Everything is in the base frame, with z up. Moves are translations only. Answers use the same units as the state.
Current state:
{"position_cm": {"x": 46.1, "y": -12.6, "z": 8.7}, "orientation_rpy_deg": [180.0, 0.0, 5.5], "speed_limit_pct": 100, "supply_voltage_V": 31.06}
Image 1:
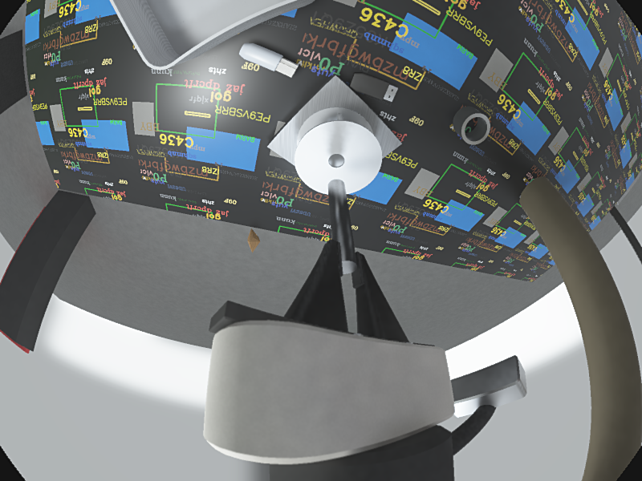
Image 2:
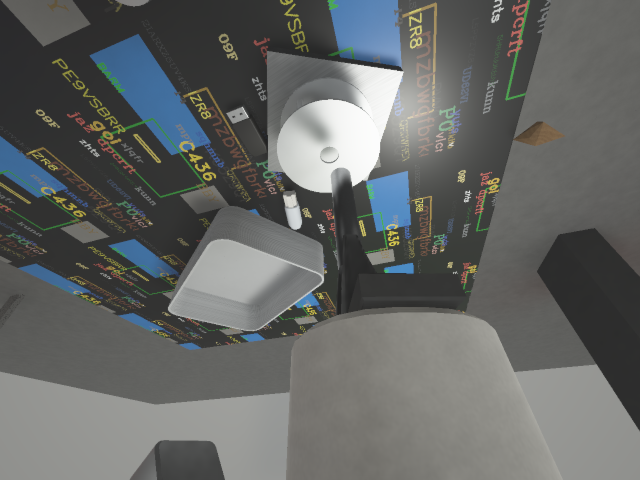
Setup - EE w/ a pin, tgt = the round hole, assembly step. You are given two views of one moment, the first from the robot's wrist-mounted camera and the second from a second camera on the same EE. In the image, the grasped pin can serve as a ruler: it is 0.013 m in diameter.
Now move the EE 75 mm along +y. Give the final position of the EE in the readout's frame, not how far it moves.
{"x": 46.1, "y": -5.1, "z": 8.7}
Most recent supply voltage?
31.06 V
